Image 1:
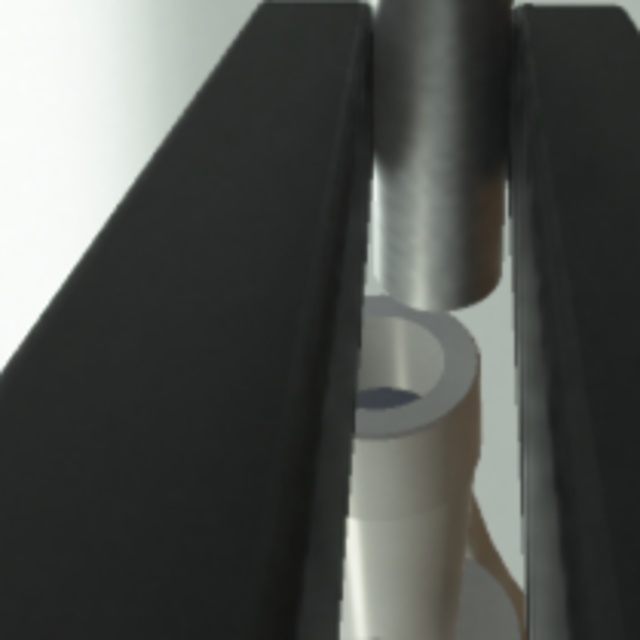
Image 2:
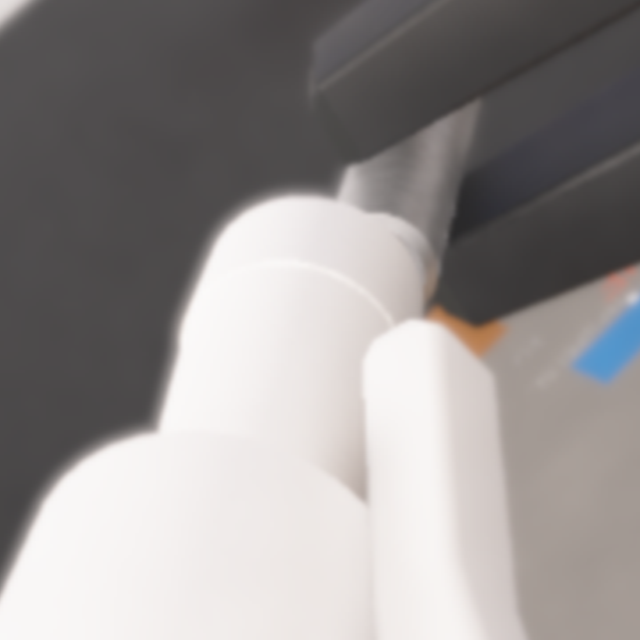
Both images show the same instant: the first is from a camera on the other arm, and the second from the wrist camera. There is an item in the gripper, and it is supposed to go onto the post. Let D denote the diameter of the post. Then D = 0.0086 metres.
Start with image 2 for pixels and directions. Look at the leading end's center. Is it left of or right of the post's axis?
left

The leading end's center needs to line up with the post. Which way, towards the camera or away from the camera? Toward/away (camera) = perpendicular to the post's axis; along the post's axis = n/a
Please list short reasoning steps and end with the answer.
Image 2: leading end at (315, 291), post at (375, 273)
Image 1: leading end at (378, 361), post at (438, 277)
Let g be the gap along the axis, d the offset away from image 2's camera, and s the offset to the right in image 2
s ≈ -3.5 mm
In image 2 it looks 2.4 mm out along the axis: 0.5 g + 0.87 d + 0.02 s = 2.4
In image 1 it looks 6.0 mm out along the axis: 0.74 g - 0.5 d + 0.45 s = 6.0
Solving: g = 8.8 mm, d = -2.2 mm
So: away

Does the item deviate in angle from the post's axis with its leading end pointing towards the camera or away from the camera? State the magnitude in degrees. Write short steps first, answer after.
If it were straight, the item would be seen about 31° from end-on
It's seen about 32° from end-on
Its back end leans 32 - 31 = 1° away from the camera, so its leading end points towards the camera
So: towards, 1 deg

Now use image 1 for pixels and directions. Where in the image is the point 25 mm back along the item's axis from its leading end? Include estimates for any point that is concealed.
(389, 589)

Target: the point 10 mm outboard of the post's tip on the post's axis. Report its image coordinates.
(437, 381)

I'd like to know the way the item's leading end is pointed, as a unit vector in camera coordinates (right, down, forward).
[0.01, -0.79, -0.62]

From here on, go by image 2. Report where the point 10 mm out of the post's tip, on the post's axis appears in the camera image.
(353, 346)

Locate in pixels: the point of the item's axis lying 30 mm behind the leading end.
(223, 584)

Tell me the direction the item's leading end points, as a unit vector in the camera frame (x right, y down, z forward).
[0.21, -0.35, 0.91]

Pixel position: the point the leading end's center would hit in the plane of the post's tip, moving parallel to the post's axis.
(336, 230)

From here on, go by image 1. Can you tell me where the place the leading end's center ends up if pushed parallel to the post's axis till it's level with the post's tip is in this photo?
(378, 269)

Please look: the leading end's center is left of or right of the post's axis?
left

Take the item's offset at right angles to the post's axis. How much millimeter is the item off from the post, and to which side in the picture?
4.1 mm to the left

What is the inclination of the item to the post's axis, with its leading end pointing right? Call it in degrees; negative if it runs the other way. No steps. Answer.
-1
